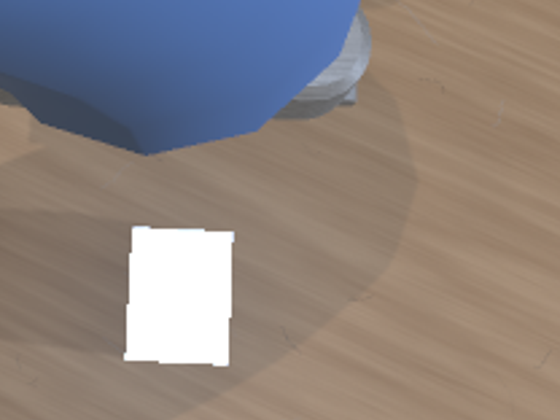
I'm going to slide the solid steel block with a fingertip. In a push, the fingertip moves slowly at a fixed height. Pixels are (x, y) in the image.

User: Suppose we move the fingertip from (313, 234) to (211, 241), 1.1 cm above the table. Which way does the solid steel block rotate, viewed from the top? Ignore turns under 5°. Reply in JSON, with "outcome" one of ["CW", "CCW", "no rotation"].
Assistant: {"outcome": "CCW"}
